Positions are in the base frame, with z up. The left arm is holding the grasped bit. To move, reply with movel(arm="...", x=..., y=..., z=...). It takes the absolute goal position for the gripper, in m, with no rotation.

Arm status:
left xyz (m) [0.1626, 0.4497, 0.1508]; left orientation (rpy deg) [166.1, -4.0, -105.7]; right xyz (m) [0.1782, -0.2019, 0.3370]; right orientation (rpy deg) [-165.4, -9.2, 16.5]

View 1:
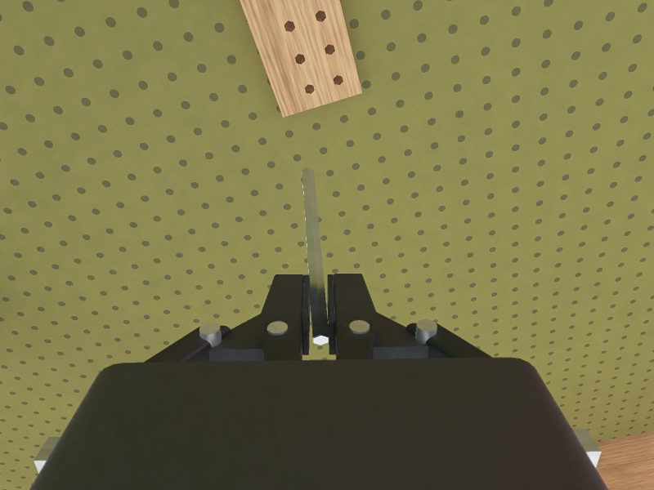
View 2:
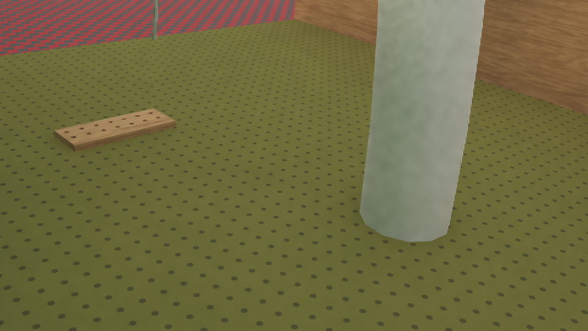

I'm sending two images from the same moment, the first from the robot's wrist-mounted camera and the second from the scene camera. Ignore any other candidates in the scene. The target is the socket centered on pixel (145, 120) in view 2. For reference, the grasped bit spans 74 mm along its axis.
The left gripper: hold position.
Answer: movel(arm="left", x=0.1626, y=0.4497, z=0.1508)
